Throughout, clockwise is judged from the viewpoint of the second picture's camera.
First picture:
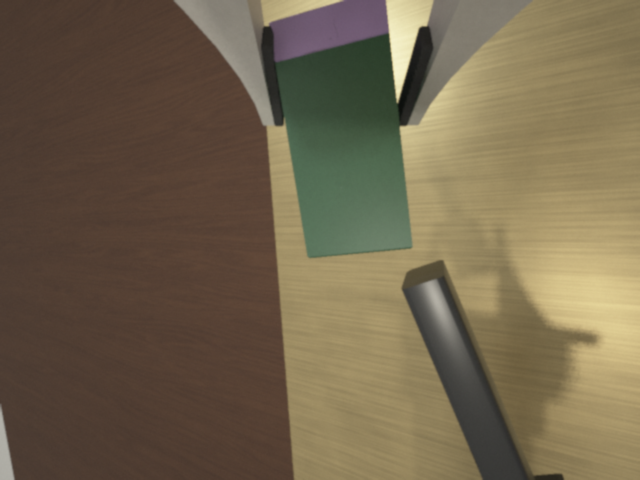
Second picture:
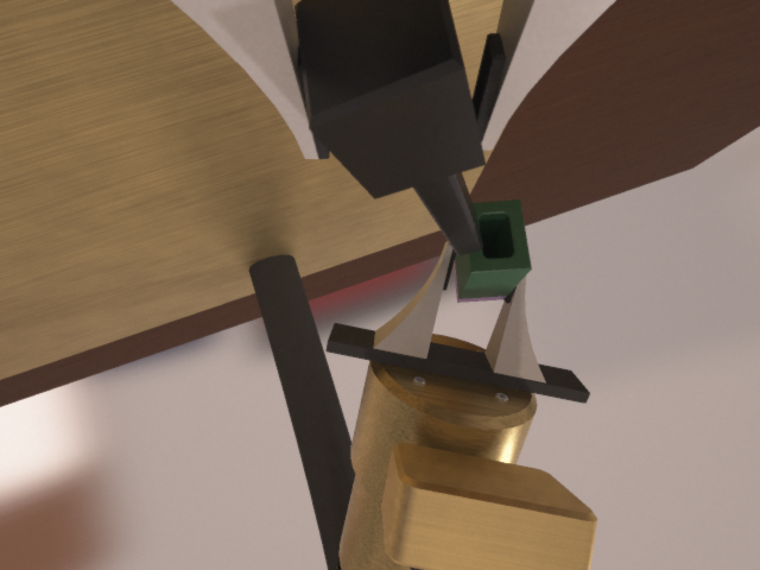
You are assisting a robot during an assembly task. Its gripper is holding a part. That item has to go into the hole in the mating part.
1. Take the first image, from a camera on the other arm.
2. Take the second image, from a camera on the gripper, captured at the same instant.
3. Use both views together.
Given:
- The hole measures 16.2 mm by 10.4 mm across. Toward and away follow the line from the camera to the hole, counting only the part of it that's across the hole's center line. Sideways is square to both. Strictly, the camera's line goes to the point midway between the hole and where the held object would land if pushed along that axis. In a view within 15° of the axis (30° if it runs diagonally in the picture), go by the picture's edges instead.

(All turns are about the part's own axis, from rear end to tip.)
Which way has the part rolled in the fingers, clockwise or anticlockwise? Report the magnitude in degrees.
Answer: anticlockwise, 6.0°
